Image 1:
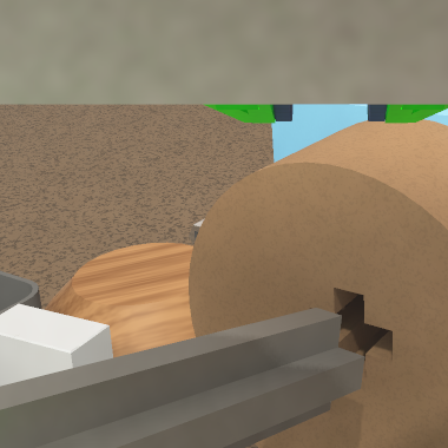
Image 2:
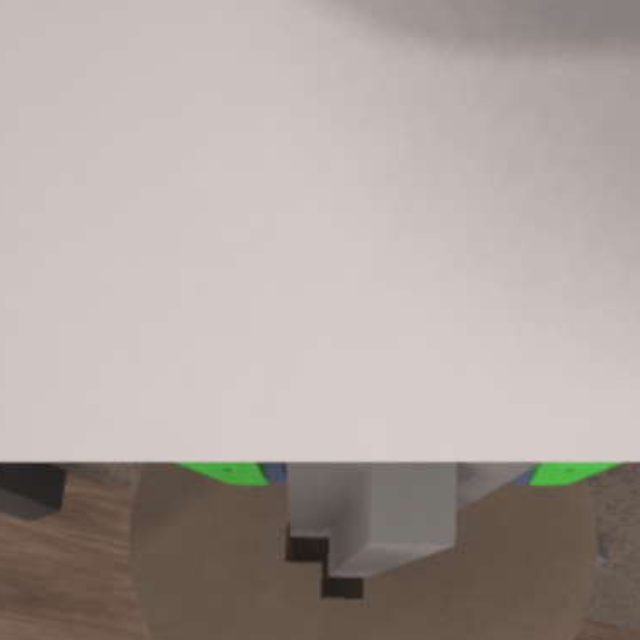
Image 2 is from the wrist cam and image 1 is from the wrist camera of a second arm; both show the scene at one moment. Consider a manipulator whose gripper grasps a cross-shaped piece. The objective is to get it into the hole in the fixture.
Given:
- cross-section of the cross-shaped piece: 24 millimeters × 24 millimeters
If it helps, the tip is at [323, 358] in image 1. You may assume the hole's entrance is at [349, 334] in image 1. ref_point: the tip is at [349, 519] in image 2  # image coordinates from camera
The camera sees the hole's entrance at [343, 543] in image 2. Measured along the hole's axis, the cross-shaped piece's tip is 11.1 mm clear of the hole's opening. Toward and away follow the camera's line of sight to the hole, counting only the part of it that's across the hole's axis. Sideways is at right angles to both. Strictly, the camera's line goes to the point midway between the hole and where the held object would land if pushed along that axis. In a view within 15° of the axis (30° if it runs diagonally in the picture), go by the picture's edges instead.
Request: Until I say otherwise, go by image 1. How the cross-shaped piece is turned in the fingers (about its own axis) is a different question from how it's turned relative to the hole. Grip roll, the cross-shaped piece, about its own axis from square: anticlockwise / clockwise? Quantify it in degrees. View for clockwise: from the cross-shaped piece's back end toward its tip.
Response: clockwise, 1°
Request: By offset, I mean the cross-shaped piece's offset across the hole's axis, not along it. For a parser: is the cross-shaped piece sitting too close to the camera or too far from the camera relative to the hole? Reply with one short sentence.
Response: It is too far from the camera.
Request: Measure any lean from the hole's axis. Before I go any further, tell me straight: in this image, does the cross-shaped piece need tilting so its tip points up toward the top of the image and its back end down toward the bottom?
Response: Yes
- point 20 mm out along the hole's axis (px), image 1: [308, 372]
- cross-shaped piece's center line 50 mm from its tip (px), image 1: [177, 408]
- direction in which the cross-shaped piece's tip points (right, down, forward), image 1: [0.58, 0.04, 0.82]
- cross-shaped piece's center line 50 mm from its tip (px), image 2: [367, 490]
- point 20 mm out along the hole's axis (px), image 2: [341, 508]
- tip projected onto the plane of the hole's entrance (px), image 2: [349, 537]
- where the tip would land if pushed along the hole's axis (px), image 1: [345, 337]
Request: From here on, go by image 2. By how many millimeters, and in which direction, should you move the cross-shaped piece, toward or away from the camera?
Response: 1.3 mm toward the camera
